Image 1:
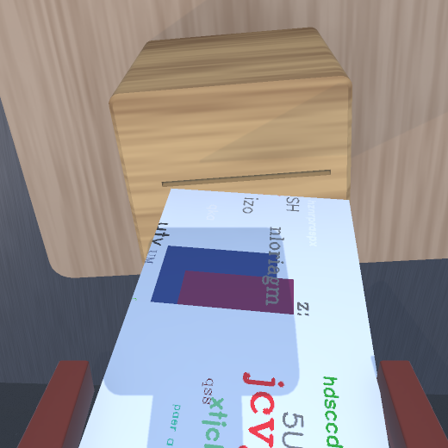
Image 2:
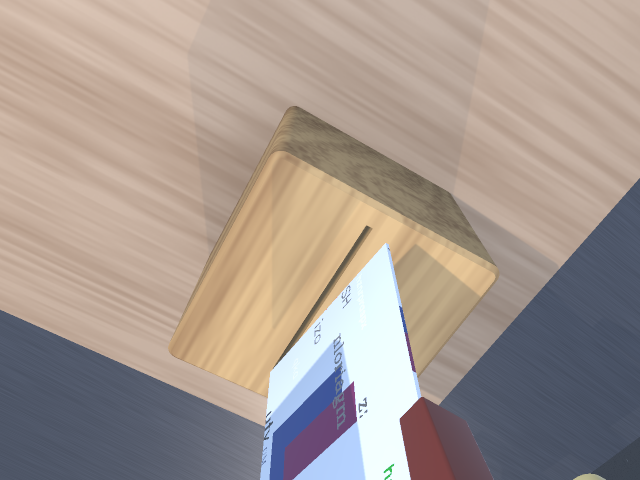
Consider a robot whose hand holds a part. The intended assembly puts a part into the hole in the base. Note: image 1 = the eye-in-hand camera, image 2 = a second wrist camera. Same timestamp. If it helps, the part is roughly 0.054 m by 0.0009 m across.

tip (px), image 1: (258, 194)
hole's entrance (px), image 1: (245, 178)
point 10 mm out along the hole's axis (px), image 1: (246, 195)
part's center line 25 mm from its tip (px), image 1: (252, 256)
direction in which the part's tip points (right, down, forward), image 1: [0.11, -0.50, 0.86]
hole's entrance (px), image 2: (319, 303)
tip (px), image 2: (324, 313)
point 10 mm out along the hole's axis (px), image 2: (318, 322)
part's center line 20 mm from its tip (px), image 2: (325, 369)
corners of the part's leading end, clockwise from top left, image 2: (382, 246), (385, 247), (275, 370), (272, 368)
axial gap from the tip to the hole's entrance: 1.0 cm
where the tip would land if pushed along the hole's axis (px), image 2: (324, 293)
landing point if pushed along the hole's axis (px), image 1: (257, 176)
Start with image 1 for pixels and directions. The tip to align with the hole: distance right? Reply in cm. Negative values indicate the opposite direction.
-0.4
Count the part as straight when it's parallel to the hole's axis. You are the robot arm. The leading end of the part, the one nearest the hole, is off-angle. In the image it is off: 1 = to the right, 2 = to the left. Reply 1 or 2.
1
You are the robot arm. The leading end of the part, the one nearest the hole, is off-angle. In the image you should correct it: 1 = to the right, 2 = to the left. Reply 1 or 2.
2
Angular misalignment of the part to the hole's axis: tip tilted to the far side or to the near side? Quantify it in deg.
5.2 deg to the near side
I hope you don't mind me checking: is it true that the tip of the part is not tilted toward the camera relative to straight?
No
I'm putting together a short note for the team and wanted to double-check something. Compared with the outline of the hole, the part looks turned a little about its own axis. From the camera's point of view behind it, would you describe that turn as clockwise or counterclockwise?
Clockwise
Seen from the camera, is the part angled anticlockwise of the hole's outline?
No
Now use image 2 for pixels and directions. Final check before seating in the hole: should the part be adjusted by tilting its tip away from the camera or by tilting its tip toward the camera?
It should be adjusted by tilting its tip 8.2° away from the camera.
